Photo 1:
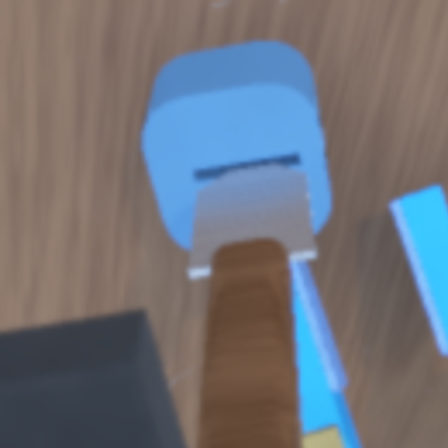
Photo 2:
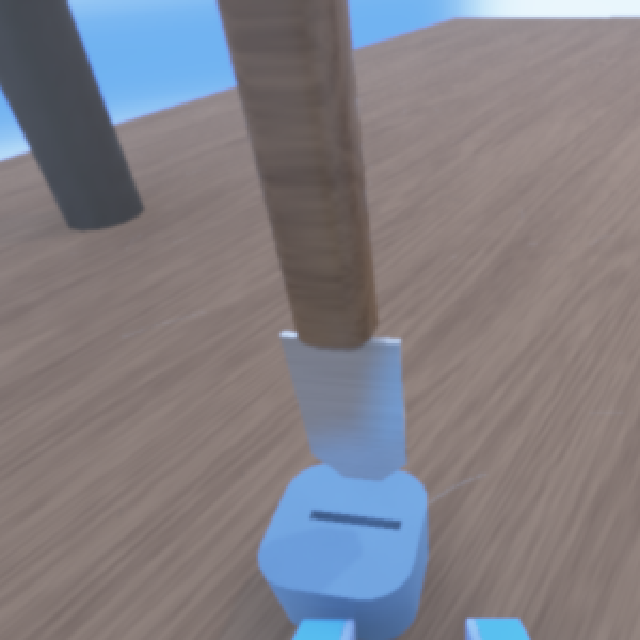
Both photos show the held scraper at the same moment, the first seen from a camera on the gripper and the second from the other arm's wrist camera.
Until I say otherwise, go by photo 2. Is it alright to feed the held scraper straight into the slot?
Not yet. Move the held scraper 4.5 mm left and 4.2 mm toward the camera. Then push it straight in.
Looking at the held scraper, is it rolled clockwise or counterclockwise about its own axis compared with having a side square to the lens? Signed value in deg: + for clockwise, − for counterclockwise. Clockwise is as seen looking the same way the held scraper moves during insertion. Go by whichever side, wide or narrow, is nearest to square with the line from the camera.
21
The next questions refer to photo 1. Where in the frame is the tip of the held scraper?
[252, 169]
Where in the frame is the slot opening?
[247, 167]
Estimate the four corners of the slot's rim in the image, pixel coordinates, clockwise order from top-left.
[192, 170], [299, 152], [301, 164], [195, 182]
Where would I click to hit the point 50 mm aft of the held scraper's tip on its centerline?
[251, 289]
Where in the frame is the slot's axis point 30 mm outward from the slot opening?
[246, 232]
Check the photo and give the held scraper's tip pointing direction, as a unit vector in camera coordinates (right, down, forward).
[-0.02, -0.58, 0.81]
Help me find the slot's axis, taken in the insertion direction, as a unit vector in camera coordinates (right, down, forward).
[-0.02, -0.61, 0.80]
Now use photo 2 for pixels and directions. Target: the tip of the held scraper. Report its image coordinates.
[362, 478]
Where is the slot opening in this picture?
[355, 520]
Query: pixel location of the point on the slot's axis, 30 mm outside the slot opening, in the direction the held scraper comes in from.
[336, 442]
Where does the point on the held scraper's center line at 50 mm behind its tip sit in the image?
[332, 293]
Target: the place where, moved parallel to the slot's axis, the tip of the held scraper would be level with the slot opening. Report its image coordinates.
[368, 505]
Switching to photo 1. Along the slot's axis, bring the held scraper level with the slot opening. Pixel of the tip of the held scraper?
[252, 145]
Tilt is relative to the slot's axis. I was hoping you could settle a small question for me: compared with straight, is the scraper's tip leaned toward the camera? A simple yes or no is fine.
No
